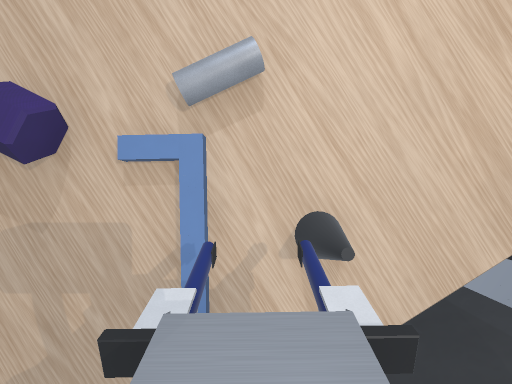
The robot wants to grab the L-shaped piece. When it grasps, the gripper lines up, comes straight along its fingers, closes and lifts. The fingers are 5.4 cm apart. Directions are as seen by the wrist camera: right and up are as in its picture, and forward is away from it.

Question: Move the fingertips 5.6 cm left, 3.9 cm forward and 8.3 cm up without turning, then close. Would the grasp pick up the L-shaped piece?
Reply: No.

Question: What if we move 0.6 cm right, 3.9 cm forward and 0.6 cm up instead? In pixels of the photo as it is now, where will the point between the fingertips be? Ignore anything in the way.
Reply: [264, 231]

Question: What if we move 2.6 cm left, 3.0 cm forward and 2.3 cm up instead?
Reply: [223, 210]

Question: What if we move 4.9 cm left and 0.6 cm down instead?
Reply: [183, 257]

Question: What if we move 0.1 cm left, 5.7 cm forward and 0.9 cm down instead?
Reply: [256, 245]

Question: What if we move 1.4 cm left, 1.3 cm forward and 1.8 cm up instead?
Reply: [237, 218]

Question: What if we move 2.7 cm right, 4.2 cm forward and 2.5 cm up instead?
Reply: [289, 207]

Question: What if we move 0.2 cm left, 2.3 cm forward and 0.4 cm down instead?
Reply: [254, 246]
